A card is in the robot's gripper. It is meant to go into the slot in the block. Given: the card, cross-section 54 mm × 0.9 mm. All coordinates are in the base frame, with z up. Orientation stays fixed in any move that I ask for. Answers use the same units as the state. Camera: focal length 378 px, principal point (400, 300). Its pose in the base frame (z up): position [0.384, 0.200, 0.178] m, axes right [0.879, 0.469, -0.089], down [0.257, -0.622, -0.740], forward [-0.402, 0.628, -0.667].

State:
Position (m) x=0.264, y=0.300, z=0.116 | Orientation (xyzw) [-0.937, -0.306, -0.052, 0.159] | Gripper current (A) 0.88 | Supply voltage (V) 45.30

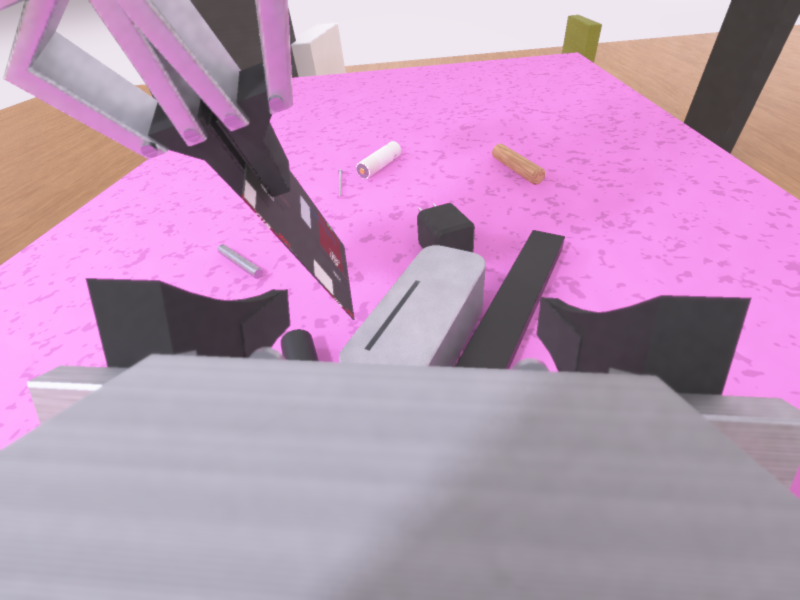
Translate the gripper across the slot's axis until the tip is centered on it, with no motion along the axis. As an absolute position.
x=0.295, y=0.295, z=0.116
